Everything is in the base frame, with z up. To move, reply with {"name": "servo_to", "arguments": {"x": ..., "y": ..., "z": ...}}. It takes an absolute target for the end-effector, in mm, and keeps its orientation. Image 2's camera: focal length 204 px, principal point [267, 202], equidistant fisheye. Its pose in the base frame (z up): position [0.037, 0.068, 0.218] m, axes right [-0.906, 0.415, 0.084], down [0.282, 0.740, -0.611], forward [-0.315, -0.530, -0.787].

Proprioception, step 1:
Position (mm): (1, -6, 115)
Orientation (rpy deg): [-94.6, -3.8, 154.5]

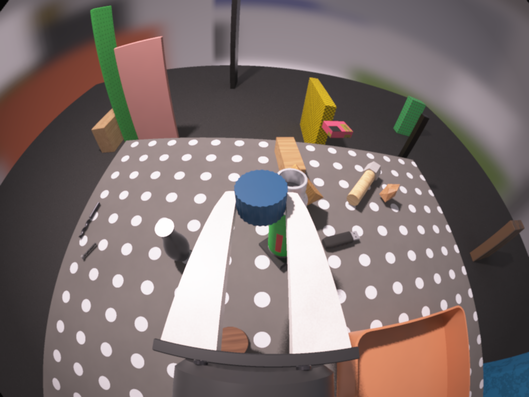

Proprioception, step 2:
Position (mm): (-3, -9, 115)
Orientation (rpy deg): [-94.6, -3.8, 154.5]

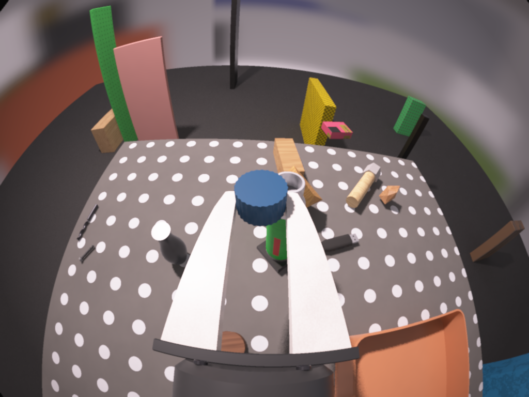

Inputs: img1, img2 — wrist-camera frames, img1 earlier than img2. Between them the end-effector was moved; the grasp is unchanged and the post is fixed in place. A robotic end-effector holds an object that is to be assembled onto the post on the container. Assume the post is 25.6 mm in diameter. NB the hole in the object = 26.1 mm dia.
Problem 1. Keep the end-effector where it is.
{"name": "servo_to", "arguments": {"x": -3, "y": -9, "z": 115}}
